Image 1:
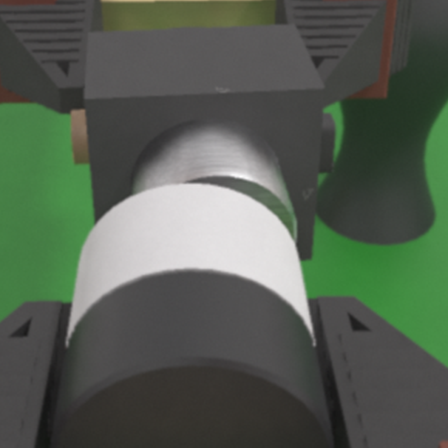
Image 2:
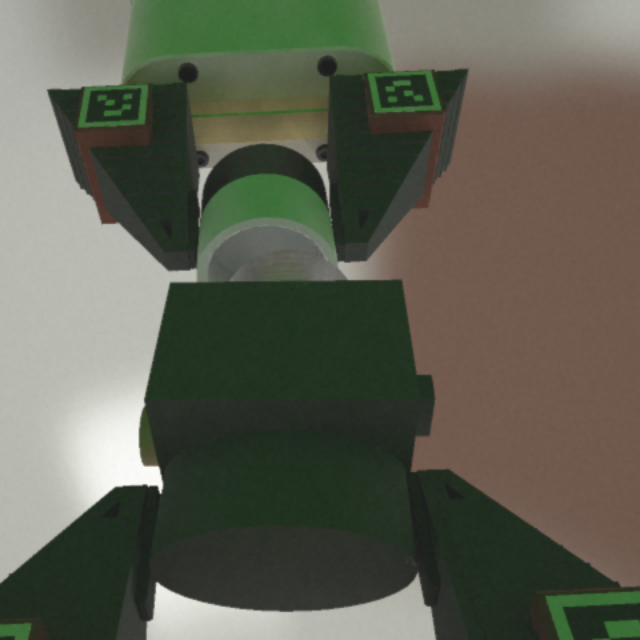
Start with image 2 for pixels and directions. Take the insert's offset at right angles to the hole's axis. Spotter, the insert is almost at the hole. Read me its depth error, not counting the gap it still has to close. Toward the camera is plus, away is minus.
+3.8 mm
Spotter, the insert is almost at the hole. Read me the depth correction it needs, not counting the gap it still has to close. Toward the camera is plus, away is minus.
-3.8 mm
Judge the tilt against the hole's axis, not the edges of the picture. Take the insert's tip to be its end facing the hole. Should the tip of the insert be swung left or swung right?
It should be swung left.
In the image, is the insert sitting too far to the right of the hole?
Yes
